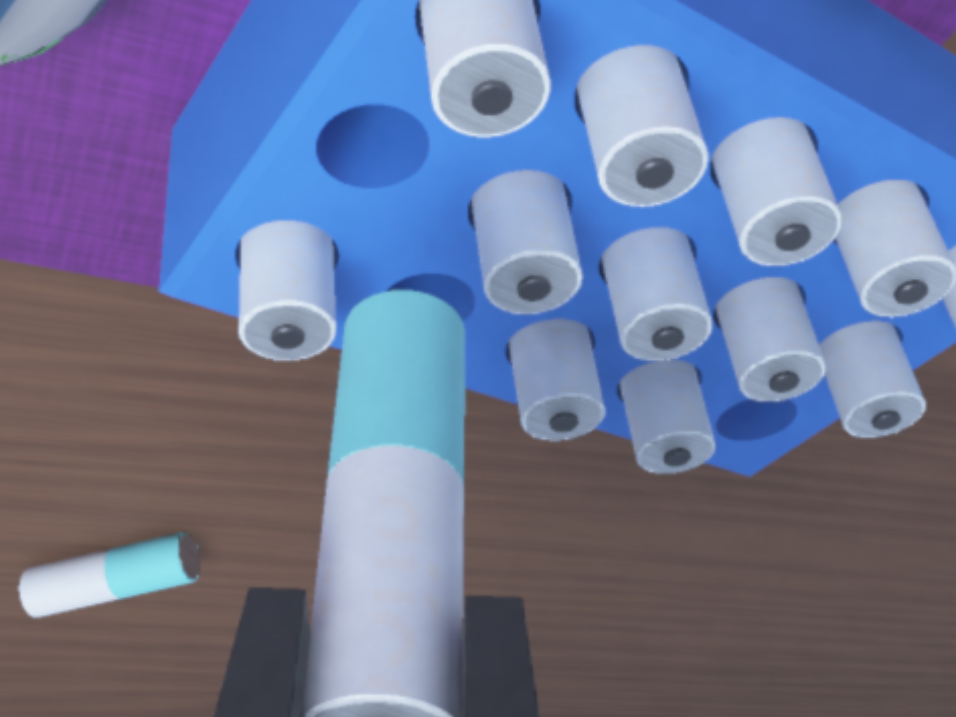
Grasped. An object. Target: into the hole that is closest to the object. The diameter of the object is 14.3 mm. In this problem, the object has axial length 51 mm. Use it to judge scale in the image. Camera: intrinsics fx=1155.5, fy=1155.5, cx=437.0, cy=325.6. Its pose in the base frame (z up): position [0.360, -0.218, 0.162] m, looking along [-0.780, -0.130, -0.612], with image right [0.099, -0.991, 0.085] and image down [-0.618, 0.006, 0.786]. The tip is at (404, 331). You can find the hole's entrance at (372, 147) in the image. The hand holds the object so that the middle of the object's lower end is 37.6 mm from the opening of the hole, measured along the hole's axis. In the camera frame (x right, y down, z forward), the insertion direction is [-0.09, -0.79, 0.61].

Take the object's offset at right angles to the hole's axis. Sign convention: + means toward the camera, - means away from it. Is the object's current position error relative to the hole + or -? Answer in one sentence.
The error is +.

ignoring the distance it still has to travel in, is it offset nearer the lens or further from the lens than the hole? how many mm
nearer the lens, 5.5 mm

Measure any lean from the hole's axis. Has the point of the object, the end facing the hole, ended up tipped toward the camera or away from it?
Away from it

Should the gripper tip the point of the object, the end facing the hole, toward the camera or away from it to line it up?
Toward the camera

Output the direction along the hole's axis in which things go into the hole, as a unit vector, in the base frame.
[0.00, 0.00, -1.00]

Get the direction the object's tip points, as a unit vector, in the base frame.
[-0.11, -0.12, -0.99]

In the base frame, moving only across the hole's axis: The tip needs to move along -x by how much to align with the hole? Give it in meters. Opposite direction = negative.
0.0057

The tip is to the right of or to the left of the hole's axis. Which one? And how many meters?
right, 0.0022 m

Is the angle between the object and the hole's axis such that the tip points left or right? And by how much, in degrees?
right, 6°

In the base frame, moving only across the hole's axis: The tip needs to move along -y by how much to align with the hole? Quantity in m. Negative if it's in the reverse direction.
-0.0016
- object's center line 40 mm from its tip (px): (386, 635)
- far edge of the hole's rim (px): (376, 188)
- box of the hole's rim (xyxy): [316, 104, 429, 188]
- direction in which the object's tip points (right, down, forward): [0.02, -0.71, 0.70]
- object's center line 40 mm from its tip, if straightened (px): (432, 655)
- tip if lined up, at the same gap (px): (388, 360)
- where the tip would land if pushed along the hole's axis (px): (386, 117)
